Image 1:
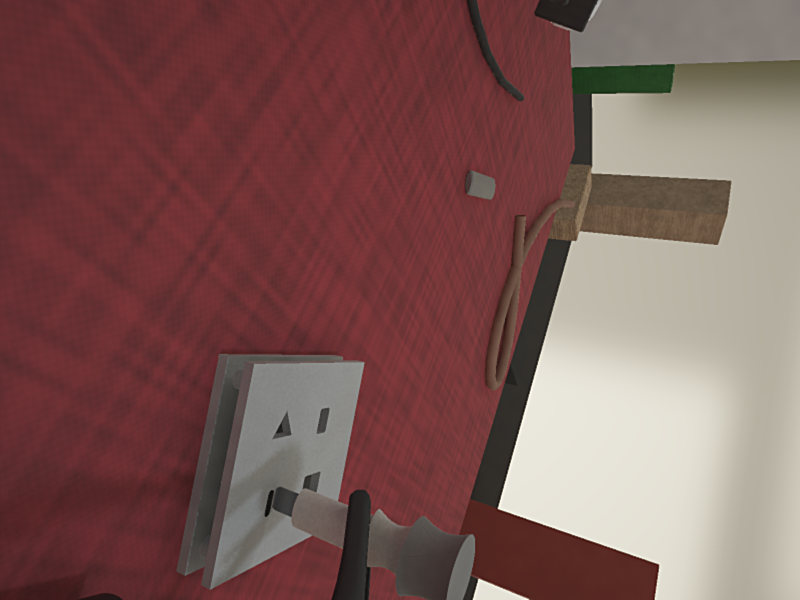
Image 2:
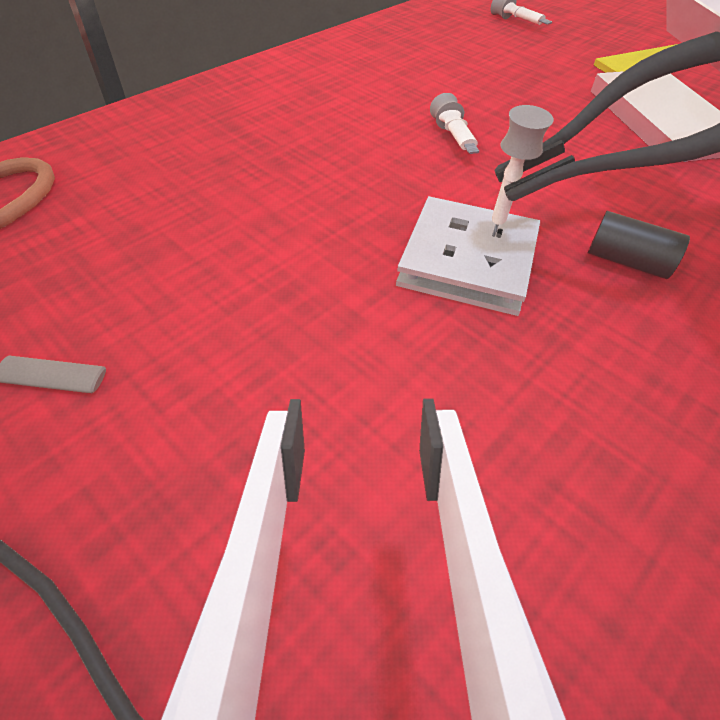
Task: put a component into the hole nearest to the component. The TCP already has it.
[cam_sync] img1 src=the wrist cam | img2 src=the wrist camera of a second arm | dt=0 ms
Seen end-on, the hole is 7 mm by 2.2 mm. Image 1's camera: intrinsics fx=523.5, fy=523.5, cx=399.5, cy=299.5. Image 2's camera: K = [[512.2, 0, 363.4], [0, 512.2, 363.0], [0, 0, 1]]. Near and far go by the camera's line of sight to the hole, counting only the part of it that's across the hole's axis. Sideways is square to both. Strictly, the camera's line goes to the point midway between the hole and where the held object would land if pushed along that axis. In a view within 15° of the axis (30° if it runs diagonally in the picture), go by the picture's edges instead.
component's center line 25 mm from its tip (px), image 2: (510,182)

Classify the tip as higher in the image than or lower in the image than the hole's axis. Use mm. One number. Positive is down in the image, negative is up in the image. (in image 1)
-1.9

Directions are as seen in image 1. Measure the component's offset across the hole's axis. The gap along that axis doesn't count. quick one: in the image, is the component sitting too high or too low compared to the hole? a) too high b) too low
a

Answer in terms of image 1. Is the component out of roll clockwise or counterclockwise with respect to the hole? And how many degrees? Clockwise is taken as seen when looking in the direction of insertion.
3 deg clockwise
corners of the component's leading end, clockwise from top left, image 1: (276,487), (279,486), (274,507), (271,507)

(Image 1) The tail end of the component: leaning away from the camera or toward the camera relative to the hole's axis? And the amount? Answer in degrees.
1 deg toward
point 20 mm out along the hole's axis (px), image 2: (511,193)
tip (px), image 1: (275,497)
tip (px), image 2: (494,233)
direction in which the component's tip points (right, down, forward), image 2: [-0.05, 0.61, 0.79]
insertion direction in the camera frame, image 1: [-0.89, -0.16, 0.43]

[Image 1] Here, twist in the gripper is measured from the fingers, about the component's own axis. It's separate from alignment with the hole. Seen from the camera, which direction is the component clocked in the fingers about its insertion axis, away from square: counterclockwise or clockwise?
clockwise

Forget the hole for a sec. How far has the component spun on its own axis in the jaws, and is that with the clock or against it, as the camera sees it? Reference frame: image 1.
29 degrees with the clock
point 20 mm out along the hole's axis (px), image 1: (334,530)
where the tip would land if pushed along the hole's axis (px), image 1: (275,497)
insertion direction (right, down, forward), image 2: [-0.03, 0.62, 0.79]
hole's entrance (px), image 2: (499,233)
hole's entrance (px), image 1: (269,503)
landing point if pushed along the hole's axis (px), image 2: (494,233)
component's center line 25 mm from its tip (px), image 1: (356,531)

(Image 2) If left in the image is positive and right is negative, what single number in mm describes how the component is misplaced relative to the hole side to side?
+2.0 mm

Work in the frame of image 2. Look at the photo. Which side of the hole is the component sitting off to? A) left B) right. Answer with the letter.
A
